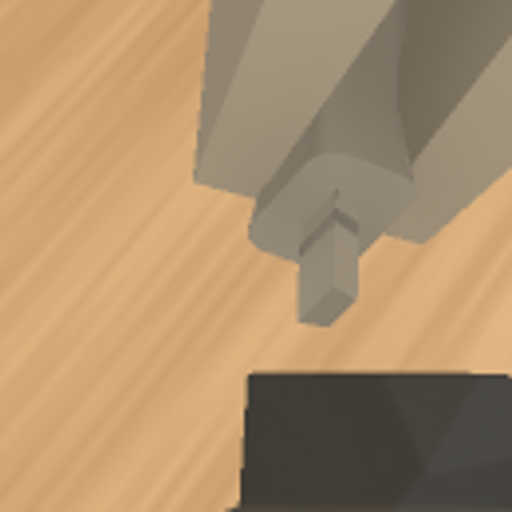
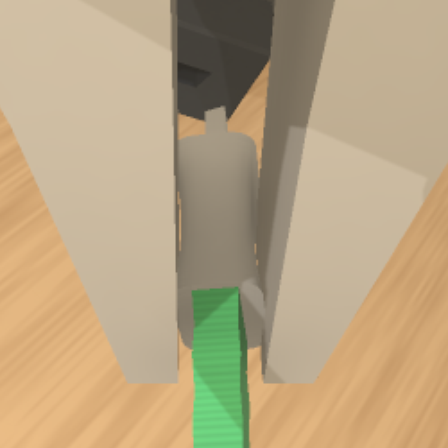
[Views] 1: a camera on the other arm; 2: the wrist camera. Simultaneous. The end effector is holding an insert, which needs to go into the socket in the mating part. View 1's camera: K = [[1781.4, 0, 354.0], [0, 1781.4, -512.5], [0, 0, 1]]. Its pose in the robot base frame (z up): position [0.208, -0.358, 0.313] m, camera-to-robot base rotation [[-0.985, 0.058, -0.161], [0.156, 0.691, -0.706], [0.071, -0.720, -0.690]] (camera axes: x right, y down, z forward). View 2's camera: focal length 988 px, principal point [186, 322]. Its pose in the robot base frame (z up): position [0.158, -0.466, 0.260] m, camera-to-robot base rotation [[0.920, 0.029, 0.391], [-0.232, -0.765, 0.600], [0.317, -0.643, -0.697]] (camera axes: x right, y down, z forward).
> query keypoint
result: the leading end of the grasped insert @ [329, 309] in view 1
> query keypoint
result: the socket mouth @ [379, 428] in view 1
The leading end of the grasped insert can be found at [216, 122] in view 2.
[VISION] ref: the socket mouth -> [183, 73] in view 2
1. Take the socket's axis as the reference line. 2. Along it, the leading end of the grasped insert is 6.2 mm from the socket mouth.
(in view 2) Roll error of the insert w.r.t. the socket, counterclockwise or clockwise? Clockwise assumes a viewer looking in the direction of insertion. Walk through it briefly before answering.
Across its tip, its midline runs from [206, 123] to [226, 121]
Matched to the socket, that would run from [212, 128] to [221, 115]
So it's rolled about 59° clockwise
Answer: Clockwise
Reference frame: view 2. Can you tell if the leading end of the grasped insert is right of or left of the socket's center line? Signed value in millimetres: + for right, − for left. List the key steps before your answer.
Tip at [216, 122], socket at [183, 73]
Gap along the axis ≈ 6.2 mm
Pushed straight in, it lands at [215, 73]
Its miss has a component of 32.2 px right
Scale that way ≈ 10.37 px/mm
Offset = 32.2 / 10.37 = 3.1 mm
Answer: 3.1
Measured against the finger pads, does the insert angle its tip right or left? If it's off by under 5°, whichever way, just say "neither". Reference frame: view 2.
neither
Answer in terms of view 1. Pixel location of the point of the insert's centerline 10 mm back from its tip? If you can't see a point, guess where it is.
[332, 159]
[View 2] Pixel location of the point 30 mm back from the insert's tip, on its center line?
[223, 413]
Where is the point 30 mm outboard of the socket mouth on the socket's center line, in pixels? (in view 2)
[183, 344]
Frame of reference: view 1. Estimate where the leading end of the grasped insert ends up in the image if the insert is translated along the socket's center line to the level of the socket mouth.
[326, 415]
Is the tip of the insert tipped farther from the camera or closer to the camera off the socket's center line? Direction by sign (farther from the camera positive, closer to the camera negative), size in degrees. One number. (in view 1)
0
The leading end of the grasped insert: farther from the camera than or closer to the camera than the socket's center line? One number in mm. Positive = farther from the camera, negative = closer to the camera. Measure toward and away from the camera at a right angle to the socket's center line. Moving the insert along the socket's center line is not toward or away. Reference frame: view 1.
-1.2
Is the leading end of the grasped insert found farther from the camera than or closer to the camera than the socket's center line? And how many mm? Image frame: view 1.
Closer, 1.2 mm
